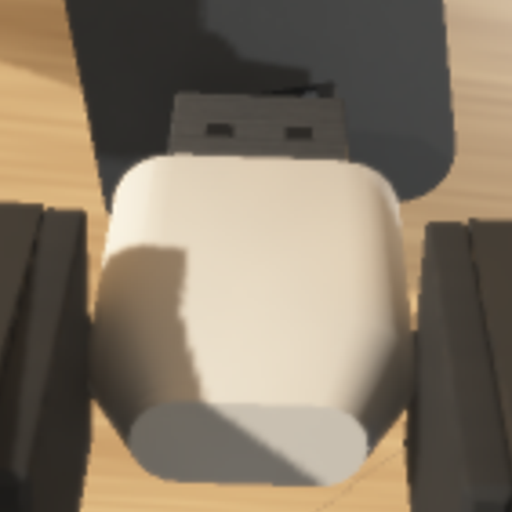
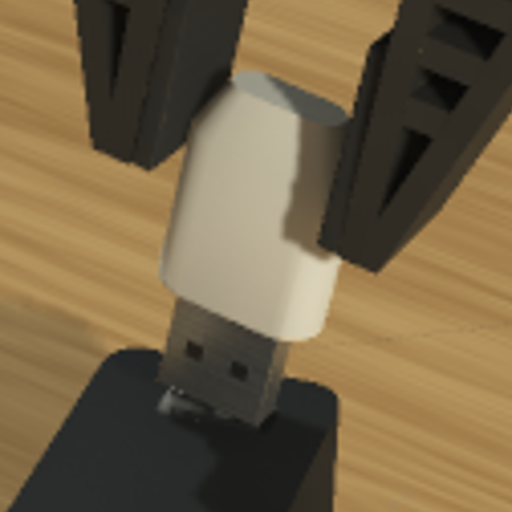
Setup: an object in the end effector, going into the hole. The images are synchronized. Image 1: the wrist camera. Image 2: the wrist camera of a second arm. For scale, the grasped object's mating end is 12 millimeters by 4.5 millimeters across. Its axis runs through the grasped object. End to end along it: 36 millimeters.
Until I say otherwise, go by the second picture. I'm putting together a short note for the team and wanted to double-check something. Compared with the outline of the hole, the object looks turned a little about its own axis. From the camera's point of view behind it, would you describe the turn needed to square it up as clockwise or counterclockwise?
Counterclockwise

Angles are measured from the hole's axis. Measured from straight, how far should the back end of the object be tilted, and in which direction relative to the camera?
2°, toward the camera

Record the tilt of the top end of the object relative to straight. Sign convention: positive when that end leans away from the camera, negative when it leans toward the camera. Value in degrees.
2°

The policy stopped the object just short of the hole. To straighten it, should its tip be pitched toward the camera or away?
Its tip should be pitched away from the camera.

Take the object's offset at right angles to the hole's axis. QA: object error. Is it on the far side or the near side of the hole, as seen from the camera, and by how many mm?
Near side, 1.3 mm

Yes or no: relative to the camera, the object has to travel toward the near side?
No

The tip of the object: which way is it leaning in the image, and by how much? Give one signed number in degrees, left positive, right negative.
10°

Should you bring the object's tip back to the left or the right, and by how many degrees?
The right, 10°
